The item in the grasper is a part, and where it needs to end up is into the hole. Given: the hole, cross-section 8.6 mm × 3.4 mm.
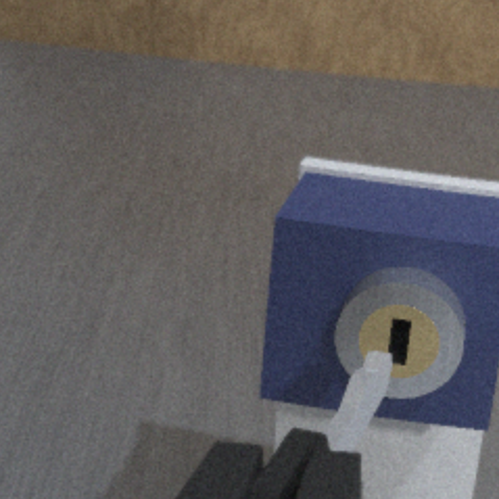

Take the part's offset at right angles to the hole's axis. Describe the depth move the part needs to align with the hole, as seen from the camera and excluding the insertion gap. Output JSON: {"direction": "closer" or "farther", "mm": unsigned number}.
{"direction": "farther", "mm": 5.3}
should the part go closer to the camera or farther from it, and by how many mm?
farther from the camera, 5.3 mm
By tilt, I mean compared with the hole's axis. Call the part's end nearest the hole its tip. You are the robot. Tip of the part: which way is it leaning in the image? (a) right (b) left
a
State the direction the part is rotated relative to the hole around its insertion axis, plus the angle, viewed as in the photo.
counterclockwise, 6°
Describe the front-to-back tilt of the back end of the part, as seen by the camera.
Leaning away from the camera
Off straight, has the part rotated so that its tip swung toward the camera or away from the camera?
Toward the camera
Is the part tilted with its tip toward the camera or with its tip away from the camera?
It's tilted 14° with its tip toward the camera.
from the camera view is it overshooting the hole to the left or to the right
to the left
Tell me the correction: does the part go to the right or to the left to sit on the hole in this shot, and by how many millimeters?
To the right, 1.8 millimeters
